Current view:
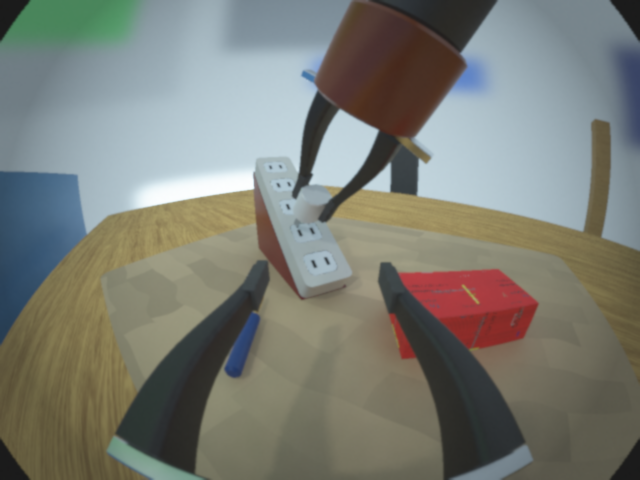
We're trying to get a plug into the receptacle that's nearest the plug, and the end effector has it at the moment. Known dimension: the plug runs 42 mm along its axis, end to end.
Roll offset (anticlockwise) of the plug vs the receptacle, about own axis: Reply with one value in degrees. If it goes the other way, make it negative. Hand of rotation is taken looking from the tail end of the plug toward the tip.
11
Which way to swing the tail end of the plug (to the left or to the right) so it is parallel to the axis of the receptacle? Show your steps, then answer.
Tip at (301, 223)
30 mm back along its center line: (312, 203)
If it were straight, that would be at (308, 200)
The difference has a component of 4.3 px to the right
At about 1.17 px/mm, that's 4.3 / 1.17 = 3.7 mm
Its tail end leans asin(3.7 / 30) = 7° that way, so its tip points to the left
Final answer: Left
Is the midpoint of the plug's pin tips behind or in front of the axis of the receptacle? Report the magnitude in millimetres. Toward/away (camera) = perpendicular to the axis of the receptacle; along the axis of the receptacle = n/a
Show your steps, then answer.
Tip at (301, 223), receptacle at (306, 231)
Gap along the axis ≈ 2.2 mm
Pushed straight in, it lands at (300, 225)
Its miss has a component of 4.7 px away from the viewer
Scale that way ≈ 0.78 px/mm
Offset = 4.7 / 0.78 = 6.0 mm
Final answer: 6.0 mm behind
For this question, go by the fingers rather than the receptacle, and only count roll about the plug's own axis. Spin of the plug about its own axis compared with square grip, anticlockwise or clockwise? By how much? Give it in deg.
19 degrees clockwise
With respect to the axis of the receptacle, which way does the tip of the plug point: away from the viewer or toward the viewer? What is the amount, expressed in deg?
3 degrees away
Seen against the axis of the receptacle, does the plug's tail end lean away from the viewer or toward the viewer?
Toward
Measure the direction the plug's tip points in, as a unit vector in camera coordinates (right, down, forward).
[-0.36, 0.53, 0.77]
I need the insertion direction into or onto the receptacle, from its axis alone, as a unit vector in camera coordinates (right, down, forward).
[-0.26, 0.61, 0.75]
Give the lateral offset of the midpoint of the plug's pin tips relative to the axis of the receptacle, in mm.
9.0
